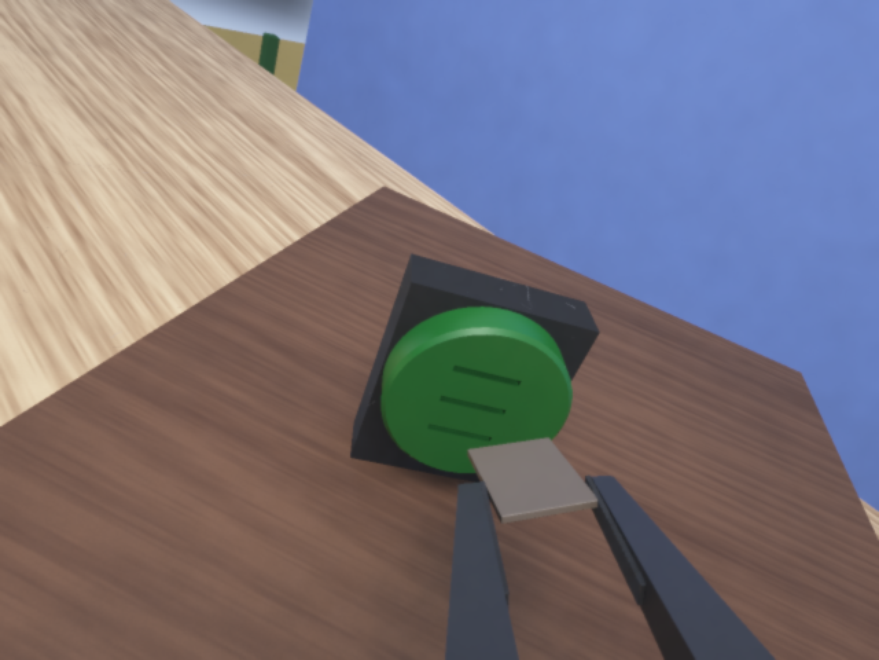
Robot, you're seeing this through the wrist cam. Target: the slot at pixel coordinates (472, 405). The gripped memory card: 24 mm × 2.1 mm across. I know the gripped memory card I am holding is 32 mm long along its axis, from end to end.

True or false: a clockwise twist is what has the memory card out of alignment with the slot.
False
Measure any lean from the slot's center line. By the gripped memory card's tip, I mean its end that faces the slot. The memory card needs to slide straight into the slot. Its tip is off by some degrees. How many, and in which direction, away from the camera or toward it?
15 degrees, away from the camera.
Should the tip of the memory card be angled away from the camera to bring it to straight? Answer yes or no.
no
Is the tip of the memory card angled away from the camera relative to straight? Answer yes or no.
yes
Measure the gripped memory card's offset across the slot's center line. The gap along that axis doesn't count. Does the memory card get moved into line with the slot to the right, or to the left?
left
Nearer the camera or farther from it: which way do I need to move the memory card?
Farther from it.
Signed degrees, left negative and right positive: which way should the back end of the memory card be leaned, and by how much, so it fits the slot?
-12°
